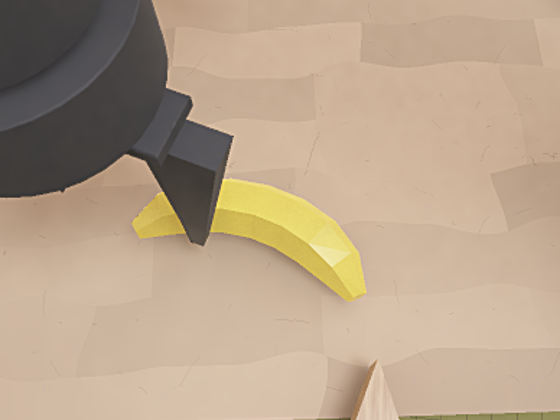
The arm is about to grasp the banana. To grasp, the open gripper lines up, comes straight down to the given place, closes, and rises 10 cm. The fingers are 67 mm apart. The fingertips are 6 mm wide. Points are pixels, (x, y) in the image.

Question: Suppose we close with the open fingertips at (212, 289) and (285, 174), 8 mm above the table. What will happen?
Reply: It's held firmly, and lifts cleanly.
